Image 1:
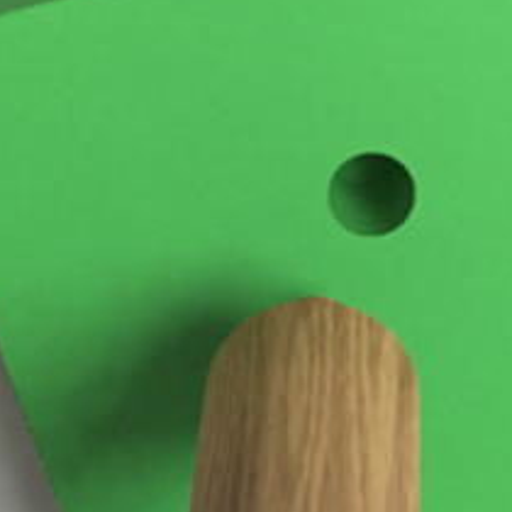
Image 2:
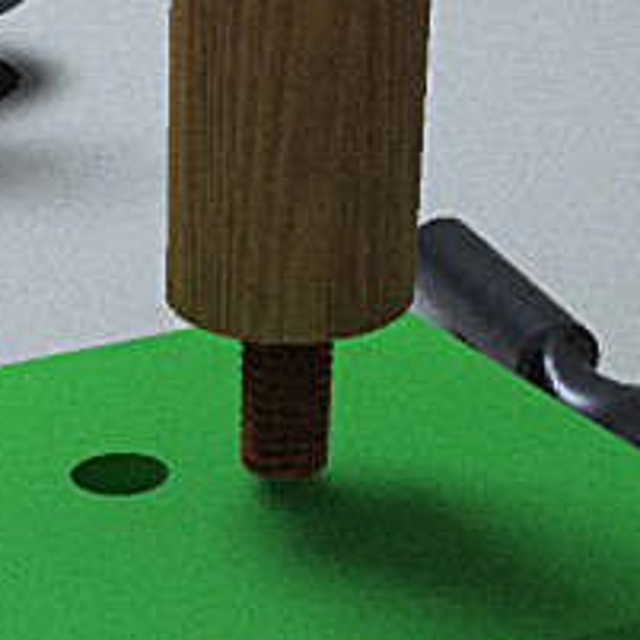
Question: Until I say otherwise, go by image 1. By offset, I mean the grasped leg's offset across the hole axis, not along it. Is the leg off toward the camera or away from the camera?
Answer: away from the camera

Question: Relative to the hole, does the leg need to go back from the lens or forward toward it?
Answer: Forward toward the lens, 16.4 mm.

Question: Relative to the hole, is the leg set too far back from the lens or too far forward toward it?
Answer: Too far back from the lens, 16.4 mm.

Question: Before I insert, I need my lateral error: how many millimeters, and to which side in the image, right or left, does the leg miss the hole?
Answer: 8.2 mm, left

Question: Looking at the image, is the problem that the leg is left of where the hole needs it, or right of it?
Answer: It's left of it.

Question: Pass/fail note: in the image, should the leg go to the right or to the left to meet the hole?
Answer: To the right

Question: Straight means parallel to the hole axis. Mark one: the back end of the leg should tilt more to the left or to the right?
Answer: right

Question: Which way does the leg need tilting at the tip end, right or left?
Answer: Left
